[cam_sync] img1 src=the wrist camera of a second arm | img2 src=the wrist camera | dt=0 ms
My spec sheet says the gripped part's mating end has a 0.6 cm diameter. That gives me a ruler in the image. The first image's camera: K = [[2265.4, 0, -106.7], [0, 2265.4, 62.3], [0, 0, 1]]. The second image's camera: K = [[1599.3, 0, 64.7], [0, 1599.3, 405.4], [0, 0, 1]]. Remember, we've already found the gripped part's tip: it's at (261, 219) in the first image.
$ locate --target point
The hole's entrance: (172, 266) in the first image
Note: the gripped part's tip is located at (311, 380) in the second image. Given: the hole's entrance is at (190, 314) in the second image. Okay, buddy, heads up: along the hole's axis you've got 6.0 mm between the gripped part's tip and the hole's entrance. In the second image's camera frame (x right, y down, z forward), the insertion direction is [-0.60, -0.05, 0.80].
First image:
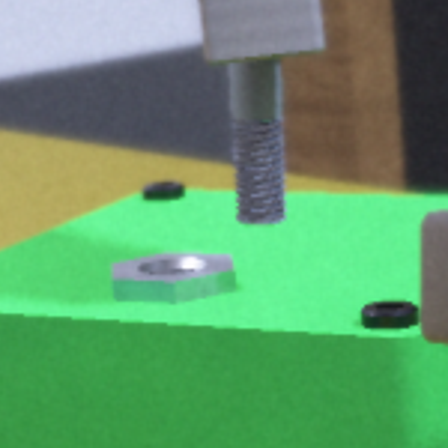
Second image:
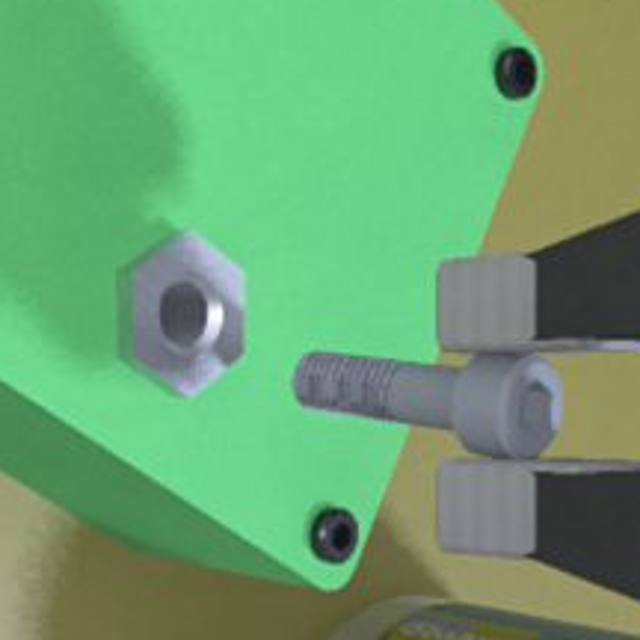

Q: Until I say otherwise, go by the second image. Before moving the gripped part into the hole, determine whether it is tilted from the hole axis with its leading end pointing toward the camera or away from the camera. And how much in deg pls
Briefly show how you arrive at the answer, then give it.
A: Leading end at (311, 380)
20 mm back along its center line: (478, 402)
If it were straight, that would be at (474, 389)
The difference has a component of 5.1 px away from the camera
At about 7.29 px/mm, that's 5.1 / 7.29 = 0.7 mm
Its tail end leans asin(0.7 / 20) = 2° that way, so its leading end points toward the camera
Answer: Toward, 2°
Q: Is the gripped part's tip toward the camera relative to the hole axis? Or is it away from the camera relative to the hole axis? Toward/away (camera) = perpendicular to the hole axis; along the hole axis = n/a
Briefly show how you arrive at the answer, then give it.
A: The second image: leading end at (311, 380), hole at (190, 314)
The first image: leading end at (261, 219), hole at (172, 266)
Let g be the gap along the axis, d the offset away from the second image's camera, and s the offset downward in the second image
s ≈ 6.0 mm
In the second image it looks 11.9 mm out along the axis: 0.66 g + 0.75 d - 0.02 s = 11.9
In the first image it looks 4.5 mm out along the axis: 0.98 g - 0.01 d - 0.22 s = 4.5
Solving: g = 6.0 mm, d = 10.7 mm
Answer: Away
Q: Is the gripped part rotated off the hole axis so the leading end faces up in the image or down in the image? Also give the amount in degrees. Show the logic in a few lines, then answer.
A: Leading end at (311, 380)
20 mm back along its center line: (478, 402)
If it were straight, that would be at (474, 389)
The difference has a component of 12.9 px down in the image
At about 11.29 px/mm, that's 12.9 / 11.29 = 1.1 mm
Its tail end leans asin(1.1 / 20) = 3° that way, so its leading end points up in the image
Answer: Up, 3°
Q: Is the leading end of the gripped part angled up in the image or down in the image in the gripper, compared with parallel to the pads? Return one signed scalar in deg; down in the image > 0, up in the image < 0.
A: -6
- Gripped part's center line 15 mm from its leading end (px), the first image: (255, 91)
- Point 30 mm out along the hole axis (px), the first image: (150, 13)
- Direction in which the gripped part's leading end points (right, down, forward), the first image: [0.07, 0.98, 0.18]
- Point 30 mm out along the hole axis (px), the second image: (431, 317)
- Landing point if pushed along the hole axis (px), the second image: (268, 377)
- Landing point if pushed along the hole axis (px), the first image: (265, 271)
